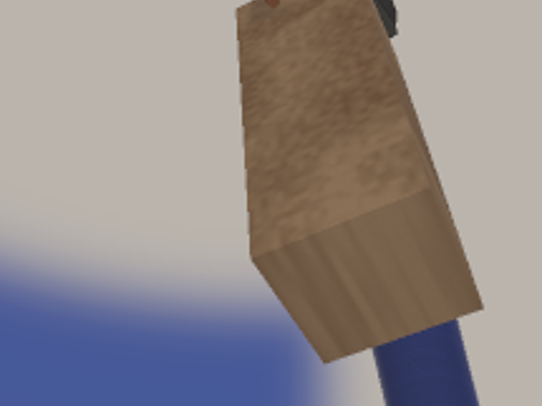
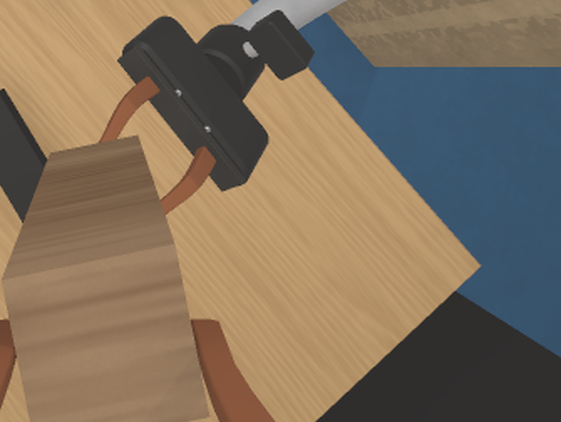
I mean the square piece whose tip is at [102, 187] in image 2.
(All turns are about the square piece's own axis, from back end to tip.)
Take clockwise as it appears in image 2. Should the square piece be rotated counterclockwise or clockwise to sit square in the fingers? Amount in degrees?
Clockwise, 11.4°
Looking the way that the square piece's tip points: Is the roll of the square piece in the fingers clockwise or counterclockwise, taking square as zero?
Counterclockwise
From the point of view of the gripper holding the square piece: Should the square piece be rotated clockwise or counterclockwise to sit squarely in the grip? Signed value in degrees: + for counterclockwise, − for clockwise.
-11.4
